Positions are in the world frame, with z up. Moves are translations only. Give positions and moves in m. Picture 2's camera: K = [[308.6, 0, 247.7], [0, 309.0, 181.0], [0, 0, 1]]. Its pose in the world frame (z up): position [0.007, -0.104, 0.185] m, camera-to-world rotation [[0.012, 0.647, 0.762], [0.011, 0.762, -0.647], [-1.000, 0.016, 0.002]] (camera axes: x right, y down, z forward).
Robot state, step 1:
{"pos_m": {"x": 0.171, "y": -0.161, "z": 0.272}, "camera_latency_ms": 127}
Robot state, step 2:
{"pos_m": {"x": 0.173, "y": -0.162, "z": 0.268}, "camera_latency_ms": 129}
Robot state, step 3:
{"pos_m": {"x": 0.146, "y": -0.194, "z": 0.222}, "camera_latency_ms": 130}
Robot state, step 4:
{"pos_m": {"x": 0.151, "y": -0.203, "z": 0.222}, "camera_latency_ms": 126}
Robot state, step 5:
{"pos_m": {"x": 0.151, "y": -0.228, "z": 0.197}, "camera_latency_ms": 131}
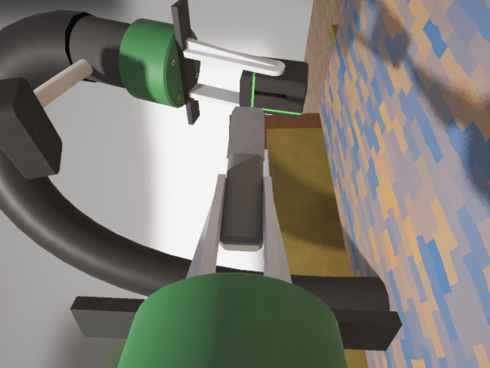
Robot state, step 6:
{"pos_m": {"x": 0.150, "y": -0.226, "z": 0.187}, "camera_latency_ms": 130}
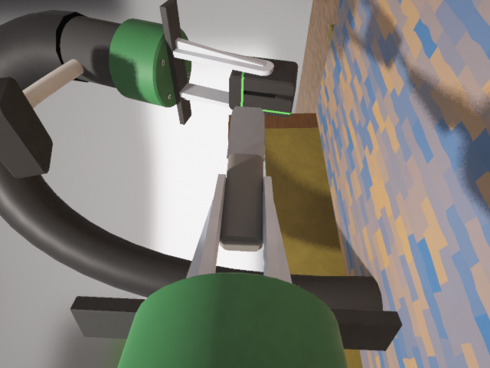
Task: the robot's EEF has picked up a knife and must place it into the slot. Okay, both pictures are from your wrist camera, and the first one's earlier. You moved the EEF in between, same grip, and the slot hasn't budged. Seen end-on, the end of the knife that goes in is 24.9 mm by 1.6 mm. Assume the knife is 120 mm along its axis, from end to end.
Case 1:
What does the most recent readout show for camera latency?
130 ms
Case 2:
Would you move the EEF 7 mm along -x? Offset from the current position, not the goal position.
{"x": -0.007, "y": 0.000, "z": 0.000}
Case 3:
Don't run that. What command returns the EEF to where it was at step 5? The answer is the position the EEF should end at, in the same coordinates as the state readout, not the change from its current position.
{"x": 0.151, "y": -0.228, "z": 0.197}
